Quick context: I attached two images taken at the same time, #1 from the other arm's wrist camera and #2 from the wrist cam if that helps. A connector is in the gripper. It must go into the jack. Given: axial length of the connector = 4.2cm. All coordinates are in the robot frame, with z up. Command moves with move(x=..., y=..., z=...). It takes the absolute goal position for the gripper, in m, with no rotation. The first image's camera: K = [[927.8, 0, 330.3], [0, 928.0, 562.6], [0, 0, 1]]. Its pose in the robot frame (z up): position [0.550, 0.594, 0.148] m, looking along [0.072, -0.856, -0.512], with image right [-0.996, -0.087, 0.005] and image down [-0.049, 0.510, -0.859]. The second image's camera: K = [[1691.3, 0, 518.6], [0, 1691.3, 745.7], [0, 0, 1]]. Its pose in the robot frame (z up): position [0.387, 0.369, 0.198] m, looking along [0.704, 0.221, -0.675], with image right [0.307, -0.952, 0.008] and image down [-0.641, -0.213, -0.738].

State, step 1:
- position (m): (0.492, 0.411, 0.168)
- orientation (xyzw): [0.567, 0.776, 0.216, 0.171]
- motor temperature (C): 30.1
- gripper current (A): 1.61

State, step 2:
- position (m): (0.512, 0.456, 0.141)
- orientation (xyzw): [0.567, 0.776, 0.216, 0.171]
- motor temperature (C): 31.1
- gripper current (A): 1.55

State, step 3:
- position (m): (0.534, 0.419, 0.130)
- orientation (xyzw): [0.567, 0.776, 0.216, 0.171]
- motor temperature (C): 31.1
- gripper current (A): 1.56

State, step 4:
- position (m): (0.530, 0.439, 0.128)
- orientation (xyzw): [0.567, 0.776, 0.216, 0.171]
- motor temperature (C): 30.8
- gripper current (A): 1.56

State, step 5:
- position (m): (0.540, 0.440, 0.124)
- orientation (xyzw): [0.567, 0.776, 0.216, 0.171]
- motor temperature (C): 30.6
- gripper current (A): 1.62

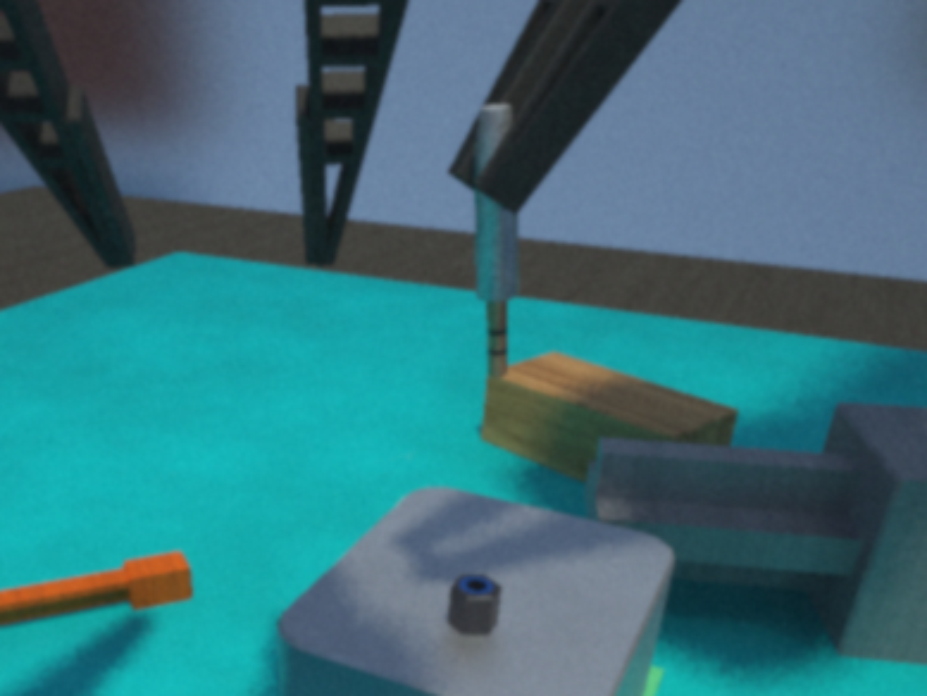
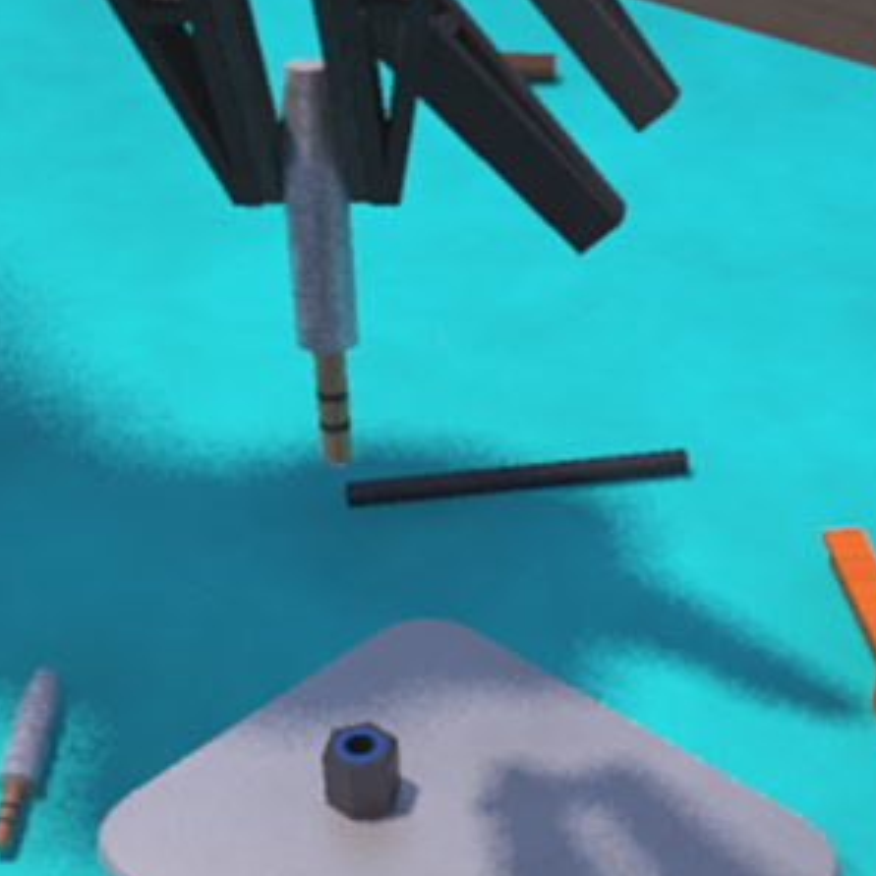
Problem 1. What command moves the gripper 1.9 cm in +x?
move(x=0.559, y=0.440, z=0.124)
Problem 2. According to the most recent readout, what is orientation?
[0.567, 0.776, 0.216, 0.171]
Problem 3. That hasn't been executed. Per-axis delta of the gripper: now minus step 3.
(0.006, 0.021, -0.006)
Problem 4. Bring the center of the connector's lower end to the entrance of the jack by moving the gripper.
move(x=0.540, y=0.440, z=0.081)
